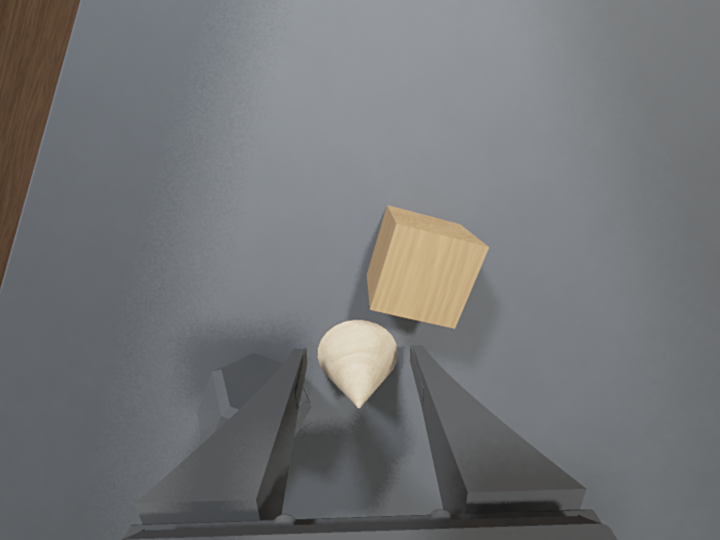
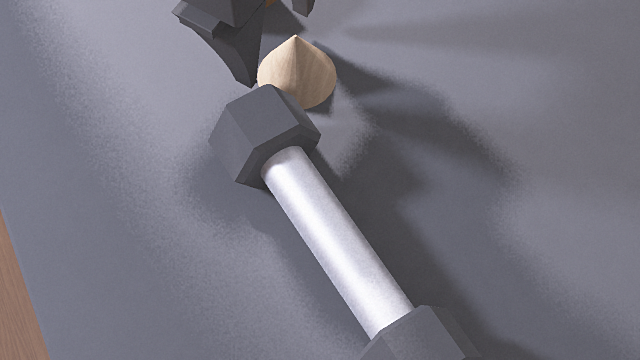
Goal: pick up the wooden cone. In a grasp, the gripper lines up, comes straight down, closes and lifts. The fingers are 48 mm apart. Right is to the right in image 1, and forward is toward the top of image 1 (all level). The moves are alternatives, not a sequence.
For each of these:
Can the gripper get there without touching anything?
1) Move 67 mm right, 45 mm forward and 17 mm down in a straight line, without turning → No
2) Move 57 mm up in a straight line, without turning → Yes
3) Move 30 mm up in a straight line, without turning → Yes
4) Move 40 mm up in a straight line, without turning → Yes
